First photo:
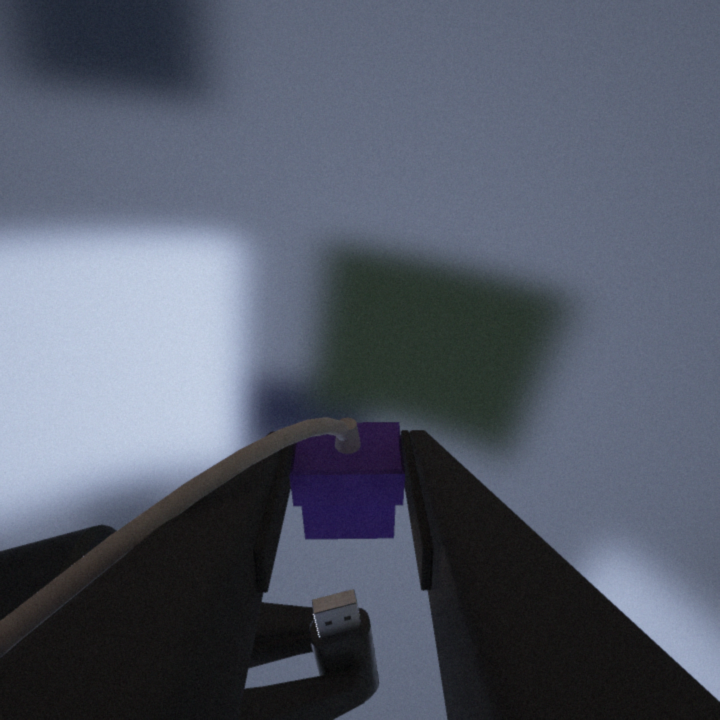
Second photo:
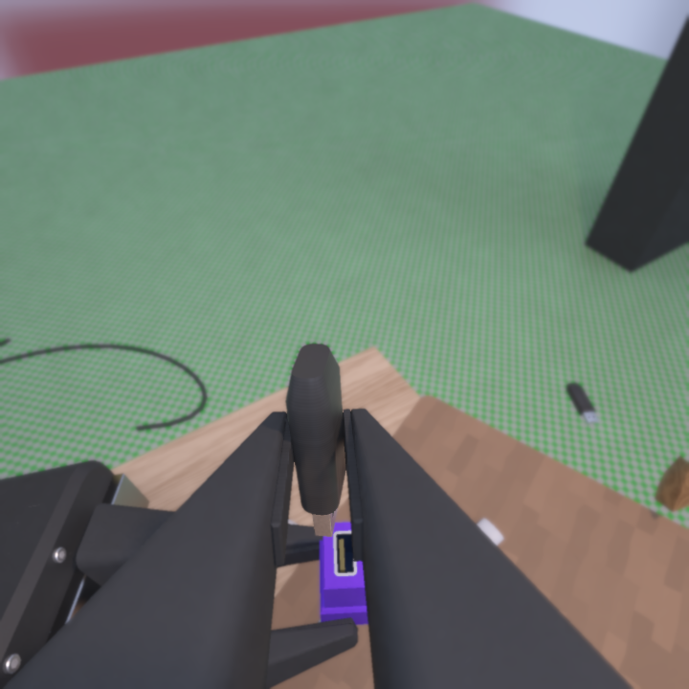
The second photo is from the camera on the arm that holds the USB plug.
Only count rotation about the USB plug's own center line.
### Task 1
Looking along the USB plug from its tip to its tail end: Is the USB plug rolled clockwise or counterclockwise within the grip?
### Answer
Counterclockwise
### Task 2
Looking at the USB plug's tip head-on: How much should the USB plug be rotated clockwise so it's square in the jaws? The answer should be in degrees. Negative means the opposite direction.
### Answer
12
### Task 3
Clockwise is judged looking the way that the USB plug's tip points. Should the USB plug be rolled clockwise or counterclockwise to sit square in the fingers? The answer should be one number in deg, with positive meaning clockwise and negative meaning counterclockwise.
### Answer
-12
